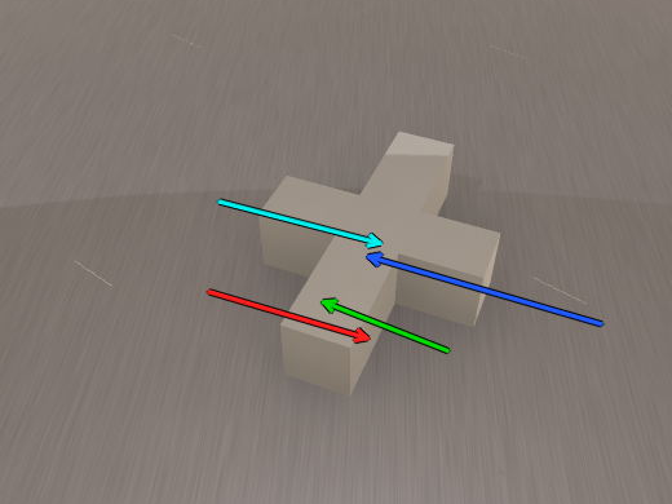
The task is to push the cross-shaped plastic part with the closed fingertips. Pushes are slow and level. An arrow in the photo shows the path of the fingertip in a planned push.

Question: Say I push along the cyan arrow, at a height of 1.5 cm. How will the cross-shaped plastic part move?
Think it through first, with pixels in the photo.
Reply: The push goes from (219, 201) to (379, 243).
In the photo, it goes mostly right.
The center of mass is at (377, 249). Projected to the push's height, it's at (377, 242).
The push's line passes through the center of mass.
Pushing right, through the center of mass, slides it with almost no turn.
Answer: It slides along with almost no turn.
